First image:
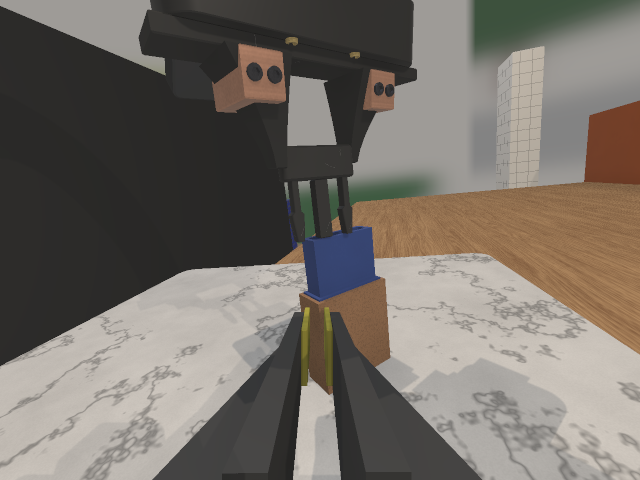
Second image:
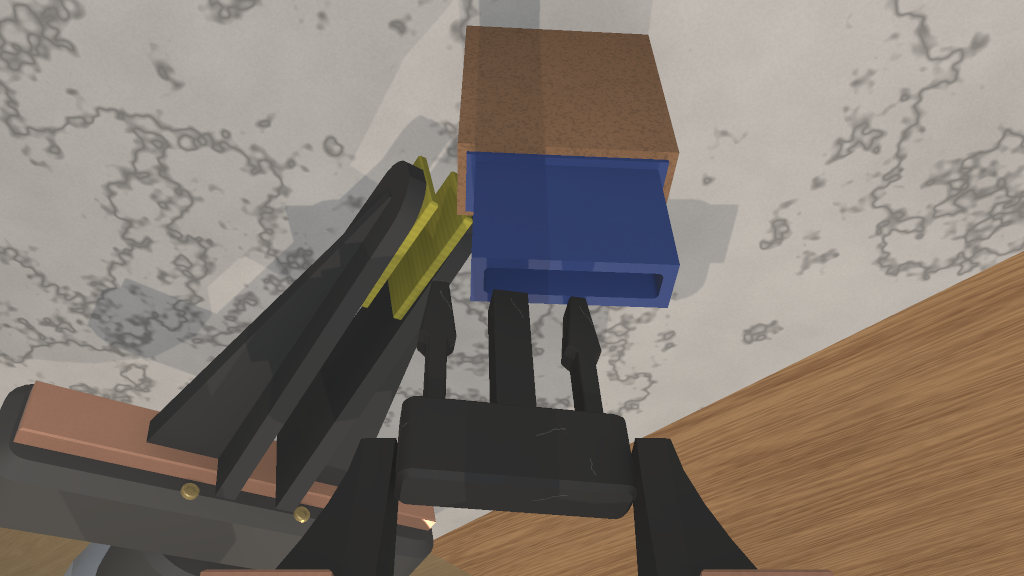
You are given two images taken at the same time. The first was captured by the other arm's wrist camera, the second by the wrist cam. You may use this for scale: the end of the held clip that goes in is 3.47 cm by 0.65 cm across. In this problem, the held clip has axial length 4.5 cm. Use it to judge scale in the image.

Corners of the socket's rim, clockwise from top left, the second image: [484, 267], [664, 274], [657, 298], [483, 292]
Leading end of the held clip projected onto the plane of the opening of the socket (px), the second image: [507, 298]

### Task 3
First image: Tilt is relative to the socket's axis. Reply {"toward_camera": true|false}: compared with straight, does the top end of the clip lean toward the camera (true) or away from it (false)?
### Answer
{"toward_camera": false}

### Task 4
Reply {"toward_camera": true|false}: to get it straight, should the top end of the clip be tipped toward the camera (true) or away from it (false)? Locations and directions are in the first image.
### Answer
{"toward_camera": true}

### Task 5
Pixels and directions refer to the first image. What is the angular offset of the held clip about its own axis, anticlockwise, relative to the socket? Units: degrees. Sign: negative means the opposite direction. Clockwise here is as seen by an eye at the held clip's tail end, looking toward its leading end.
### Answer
-8
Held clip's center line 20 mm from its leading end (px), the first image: [320, 198]
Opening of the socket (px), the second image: [572, 283]
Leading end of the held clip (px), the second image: [507, 300]
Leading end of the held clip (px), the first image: [324, 236]

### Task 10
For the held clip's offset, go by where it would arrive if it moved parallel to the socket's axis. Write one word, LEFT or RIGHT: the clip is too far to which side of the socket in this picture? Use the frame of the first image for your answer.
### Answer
LEFT

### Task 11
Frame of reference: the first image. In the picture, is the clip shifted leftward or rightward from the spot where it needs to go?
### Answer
It's shifted leftward.
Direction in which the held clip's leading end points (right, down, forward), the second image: [-0.04, -0.68, 0.73]
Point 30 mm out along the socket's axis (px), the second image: [583, 407]
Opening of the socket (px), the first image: [337, 232]

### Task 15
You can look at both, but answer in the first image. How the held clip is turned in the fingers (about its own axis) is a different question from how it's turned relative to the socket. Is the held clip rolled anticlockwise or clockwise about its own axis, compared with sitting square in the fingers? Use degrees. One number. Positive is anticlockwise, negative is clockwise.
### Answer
-11

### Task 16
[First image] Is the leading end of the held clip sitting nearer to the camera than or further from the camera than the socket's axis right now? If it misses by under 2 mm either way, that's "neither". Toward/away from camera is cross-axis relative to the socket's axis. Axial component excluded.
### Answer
Nearer

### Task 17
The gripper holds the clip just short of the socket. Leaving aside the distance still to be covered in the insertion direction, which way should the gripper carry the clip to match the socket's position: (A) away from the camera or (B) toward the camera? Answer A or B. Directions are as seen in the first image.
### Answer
A
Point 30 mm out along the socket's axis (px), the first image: [332, 178]
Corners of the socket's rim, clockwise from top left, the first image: [308, 238], [357, 226], [365, 227], [315, 239]
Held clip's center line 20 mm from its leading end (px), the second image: [511, 376]
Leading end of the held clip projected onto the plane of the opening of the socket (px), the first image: [324, 238]

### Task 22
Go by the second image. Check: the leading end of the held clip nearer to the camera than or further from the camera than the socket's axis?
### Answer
Further

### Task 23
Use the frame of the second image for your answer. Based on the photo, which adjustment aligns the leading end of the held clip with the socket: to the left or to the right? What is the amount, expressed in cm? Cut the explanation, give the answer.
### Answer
1.31 cm right

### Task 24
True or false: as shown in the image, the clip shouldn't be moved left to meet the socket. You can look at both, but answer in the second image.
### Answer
True
